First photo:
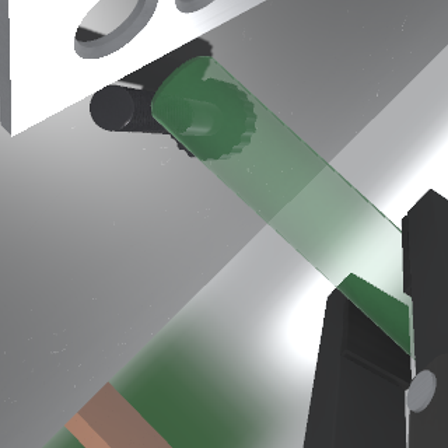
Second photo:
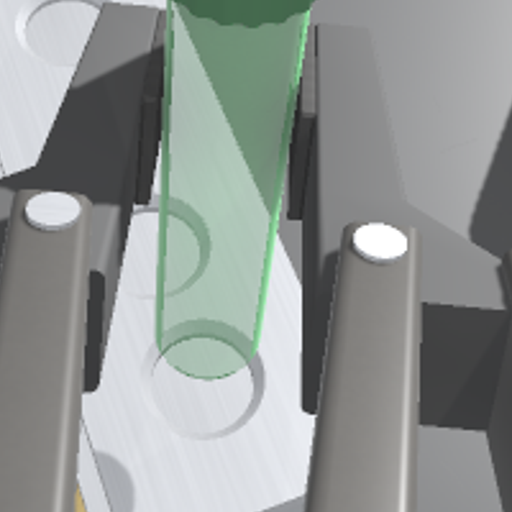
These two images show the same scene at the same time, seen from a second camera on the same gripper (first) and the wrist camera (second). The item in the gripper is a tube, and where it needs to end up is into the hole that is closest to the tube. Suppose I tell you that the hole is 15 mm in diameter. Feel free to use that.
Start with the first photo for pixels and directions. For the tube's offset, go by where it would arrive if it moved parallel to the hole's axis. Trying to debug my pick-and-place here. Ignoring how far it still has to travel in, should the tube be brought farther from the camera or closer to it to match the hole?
Farther

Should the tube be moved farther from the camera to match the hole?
Yes

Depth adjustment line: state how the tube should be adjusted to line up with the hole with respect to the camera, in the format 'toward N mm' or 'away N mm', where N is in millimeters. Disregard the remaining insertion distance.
away 1 mm
